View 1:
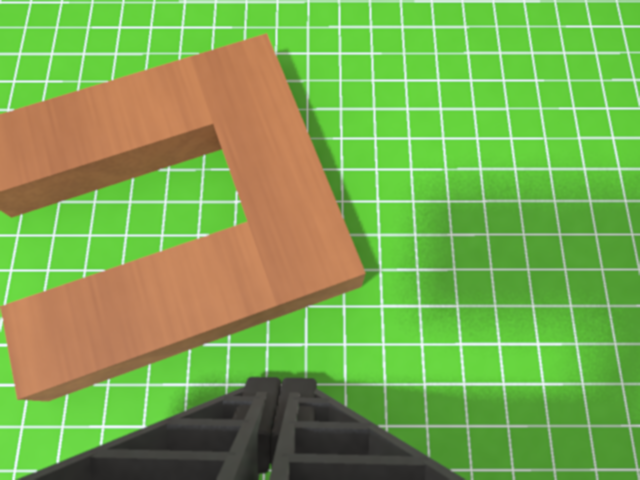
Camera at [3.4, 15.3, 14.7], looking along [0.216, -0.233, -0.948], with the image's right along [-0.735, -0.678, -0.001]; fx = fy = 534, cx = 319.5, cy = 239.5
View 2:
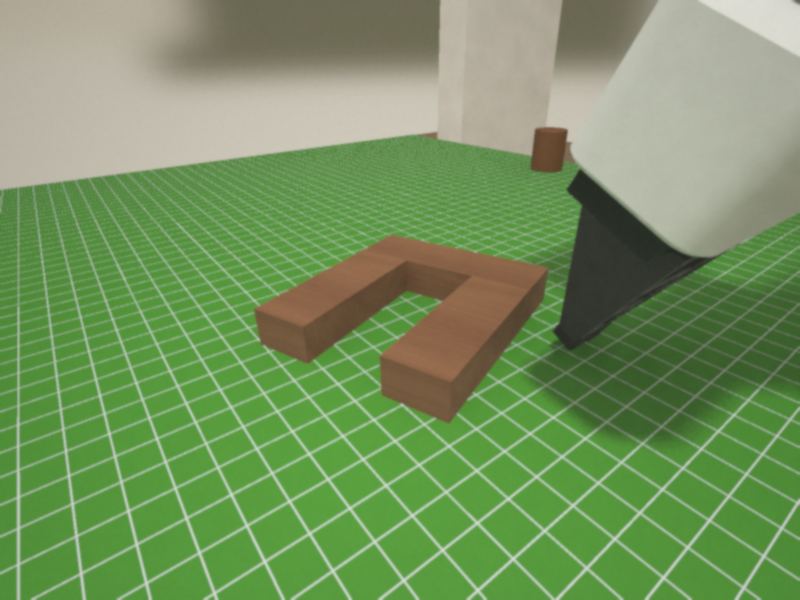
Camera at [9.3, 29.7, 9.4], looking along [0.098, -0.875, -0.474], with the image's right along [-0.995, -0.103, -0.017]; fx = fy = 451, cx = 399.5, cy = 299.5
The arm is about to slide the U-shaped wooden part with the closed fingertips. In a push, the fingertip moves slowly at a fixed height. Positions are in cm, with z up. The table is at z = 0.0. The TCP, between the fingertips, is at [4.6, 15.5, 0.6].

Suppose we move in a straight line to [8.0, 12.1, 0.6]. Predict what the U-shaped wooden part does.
It slides, and turns counterclockwise by about 20° (seen from above).
